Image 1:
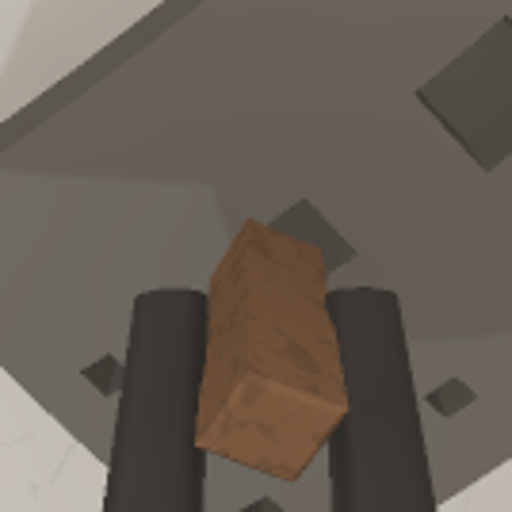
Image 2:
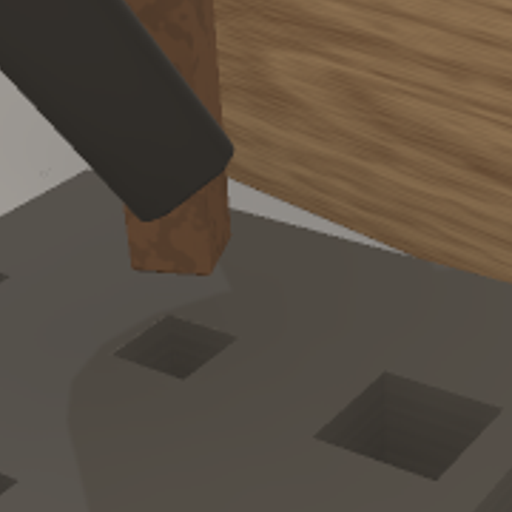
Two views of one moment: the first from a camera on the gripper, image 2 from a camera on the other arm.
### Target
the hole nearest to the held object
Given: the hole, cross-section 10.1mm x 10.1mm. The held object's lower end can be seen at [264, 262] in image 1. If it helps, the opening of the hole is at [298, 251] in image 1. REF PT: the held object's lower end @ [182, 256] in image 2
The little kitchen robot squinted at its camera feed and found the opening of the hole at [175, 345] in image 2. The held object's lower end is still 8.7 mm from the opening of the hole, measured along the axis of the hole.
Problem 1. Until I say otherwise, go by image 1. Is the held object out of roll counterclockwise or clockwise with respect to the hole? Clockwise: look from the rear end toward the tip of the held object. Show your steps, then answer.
Across its tip, its midline runs from [233, 248] to [296, 276]
Matched to the hole, that would run from [242, 239] to [287, 285]
So it's rolled about 22° counterclockwise
Answer: Counterclockwise
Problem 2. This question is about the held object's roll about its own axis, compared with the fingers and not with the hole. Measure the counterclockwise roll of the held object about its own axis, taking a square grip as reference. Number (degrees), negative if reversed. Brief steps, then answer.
Across its tip, its midline runs from [233, 248] to [296, 276]
Square in the fingers, that would run from [229, 262] to [300, 262]
So it's rolled about 28° clockwise
Answer: -28
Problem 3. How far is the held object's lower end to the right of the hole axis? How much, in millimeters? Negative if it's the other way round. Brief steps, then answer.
Tip at [264, 262], hole at [298, 251]
Gap along the axis ≈ 8.7 mm
Pushed straight in, it lands at [265, 233]
Its miss has a component of 32.5 px left
Scale that way ≈ 8.57 px/mm
Offset = 32.5 / 8.57 = 3.8 mm
Answer: -3.8
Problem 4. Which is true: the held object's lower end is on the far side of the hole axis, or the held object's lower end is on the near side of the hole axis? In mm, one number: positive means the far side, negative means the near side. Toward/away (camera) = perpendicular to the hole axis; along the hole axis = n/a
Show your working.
Image 1: tip at [264, 262], hole at [298, 251]
Image 2: tip at [182, 256], hole at [175, 345]
Let g be the gap along the axis, d the offset away from image 1's camera, and s the offset to the right in image 1
s ≈ -3.8 mm
In image 1 it looks 1.0 mm out along the axis: 0.41 g + 0.91 d + 0.03 s = 1.0
In image 2 it looks 9.6 mm out along the axis: 0.86 g - 0.1 d - 0.51 s = 9.6
Solving: g = 8.6 mm, d = -2.7 mm
Answer: -2.7
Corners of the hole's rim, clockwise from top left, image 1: [237, 246], [304, 198], [358, 254], [292, 301]
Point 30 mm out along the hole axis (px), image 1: [307, 376]
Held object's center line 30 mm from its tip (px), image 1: [270, 402]
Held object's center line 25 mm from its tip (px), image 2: [159, 32]
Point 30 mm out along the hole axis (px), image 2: [145, 83]
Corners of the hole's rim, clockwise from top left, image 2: [110, 353], [168, 313], [239, 336], [183, 378]
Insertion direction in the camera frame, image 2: [0.02, 0.81, 0.58]
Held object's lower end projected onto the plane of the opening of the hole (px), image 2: [190, 324]
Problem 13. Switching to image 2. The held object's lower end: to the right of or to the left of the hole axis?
Right
